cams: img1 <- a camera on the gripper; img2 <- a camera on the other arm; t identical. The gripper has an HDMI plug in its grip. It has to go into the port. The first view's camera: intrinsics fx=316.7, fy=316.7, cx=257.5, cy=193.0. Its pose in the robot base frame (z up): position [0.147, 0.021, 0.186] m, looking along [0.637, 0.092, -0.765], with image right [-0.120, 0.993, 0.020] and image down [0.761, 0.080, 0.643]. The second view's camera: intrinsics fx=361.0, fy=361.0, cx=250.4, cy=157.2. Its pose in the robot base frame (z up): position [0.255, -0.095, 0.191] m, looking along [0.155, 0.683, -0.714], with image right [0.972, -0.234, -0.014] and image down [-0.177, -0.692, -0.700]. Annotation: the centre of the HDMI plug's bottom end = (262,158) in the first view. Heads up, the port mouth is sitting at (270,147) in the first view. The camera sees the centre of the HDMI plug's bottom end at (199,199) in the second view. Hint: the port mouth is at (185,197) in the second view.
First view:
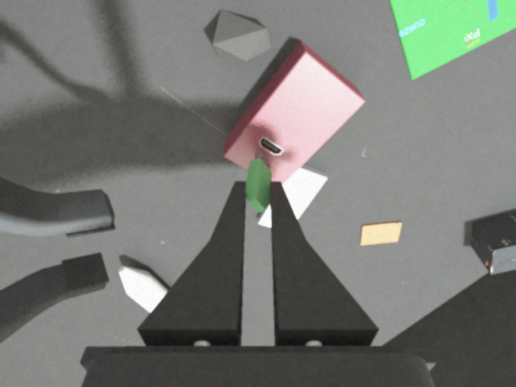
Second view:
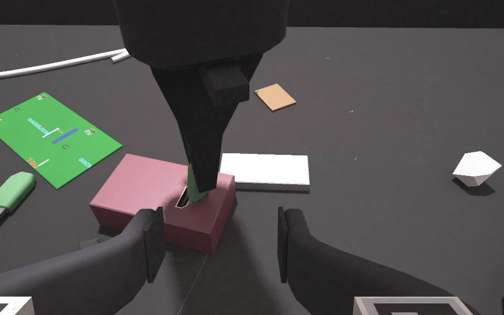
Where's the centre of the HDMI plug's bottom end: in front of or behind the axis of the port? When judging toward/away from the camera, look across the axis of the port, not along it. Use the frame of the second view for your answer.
in front

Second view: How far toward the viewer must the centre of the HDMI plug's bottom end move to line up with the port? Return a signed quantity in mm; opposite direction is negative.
-4.4

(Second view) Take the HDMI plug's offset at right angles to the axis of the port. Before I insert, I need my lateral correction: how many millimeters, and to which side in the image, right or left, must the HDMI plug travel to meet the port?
7.9 mm, left

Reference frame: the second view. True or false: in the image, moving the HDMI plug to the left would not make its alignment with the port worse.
True

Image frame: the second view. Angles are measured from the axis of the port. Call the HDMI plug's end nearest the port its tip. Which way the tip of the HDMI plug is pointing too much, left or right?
It points too much to the left.

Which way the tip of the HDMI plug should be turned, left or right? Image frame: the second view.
It should be turned to the right.

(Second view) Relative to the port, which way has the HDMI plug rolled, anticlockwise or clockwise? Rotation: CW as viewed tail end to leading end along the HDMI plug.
clockwise

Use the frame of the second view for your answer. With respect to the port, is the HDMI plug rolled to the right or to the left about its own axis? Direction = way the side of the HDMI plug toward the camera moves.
left

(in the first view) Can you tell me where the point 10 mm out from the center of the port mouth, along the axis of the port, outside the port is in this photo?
(271,156)

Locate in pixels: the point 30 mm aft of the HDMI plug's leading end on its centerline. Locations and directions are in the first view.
(257,194)

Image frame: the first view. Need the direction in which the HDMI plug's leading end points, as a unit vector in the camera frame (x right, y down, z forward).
[0.09, -0.74, 0.67]

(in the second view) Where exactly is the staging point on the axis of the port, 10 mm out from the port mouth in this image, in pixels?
(183,186)

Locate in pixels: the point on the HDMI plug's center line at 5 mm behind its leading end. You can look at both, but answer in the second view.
(200,194)

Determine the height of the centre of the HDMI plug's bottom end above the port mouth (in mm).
1.0 mm

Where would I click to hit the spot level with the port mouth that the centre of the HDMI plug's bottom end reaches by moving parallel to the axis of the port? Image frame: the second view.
(200,200)

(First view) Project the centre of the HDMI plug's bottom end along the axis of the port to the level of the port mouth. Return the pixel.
(262,157)
